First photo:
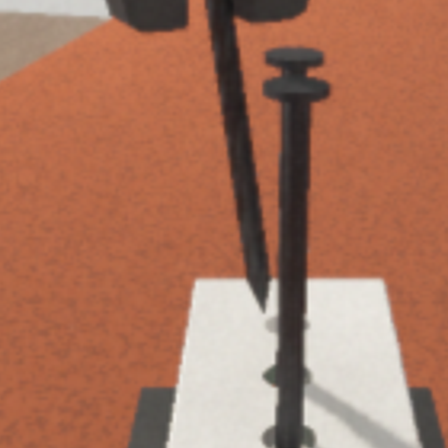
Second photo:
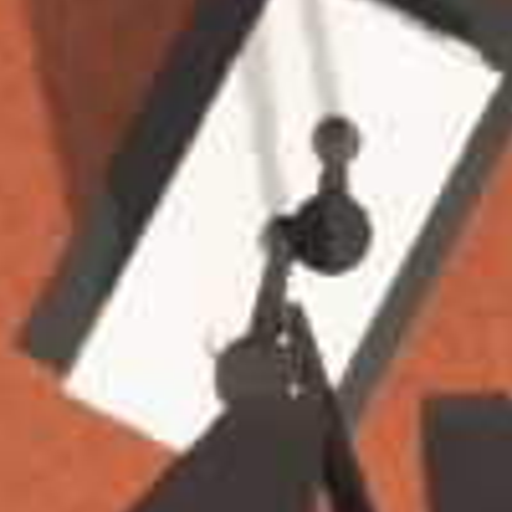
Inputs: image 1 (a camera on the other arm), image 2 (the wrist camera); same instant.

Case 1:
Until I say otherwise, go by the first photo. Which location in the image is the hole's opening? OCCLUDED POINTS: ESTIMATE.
[287, 324]
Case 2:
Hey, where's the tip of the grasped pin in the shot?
[263, 312]
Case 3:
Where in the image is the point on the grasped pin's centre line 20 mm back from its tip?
[241, 157]
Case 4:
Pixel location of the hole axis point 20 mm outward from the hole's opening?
[290, 178]
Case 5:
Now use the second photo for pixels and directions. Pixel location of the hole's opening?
[230, 339]
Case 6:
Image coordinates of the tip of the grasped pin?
[287, 300]
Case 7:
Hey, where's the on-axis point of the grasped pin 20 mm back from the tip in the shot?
[310, 374]
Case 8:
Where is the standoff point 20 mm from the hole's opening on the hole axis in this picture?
[207, 417]
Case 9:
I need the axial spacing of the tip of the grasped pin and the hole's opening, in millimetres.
6.3
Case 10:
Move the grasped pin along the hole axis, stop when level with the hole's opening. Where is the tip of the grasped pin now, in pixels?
[290, 282]
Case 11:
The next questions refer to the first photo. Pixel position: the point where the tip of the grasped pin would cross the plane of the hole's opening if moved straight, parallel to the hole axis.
[263, 359]
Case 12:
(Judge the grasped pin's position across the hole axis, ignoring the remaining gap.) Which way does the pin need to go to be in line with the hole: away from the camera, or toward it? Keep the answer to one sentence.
It needs to go away from the camera.
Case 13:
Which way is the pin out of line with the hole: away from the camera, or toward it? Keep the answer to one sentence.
It is out of line toward the camera.
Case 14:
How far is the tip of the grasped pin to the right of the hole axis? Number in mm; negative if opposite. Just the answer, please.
-2.9
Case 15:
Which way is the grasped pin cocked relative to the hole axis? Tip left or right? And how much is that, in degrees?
8 degrees right
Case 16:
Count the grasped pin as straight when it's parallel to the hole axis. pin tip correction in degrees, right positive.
-8
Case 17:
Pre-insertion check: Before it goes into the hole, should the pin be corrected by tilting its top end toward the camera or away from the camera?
Its top end should be tilted 4° away from the camera.
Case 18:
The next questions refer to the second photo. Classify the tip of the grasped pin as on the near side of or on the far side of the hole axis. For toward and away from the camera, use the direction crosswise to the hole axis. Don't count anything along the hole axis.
Near side
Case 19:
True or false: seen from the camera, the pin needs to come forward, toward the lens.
False
